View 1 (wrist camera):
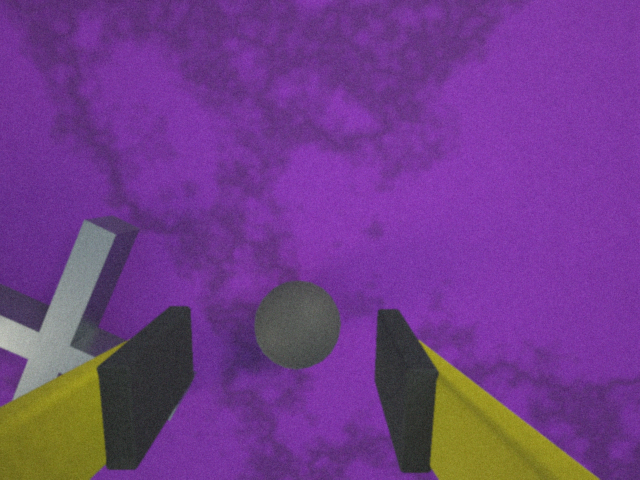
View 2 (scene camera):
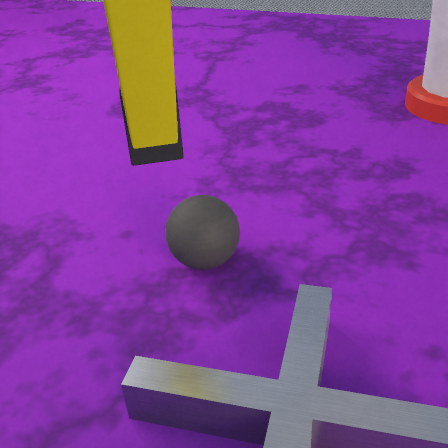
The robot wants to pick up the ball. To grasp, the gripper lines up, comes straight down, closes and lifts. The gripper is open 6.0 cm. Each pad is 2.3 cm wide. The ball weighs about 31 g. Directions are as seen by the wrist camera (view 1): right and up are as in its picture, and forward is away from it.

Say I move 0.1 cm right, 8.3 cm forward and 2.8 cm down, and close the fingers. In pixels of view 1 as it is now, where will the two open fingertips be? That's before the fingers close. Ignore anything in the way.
[247, 349] and [353, 351]

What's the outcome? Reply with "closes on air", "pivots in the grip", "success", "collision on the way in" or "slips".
success
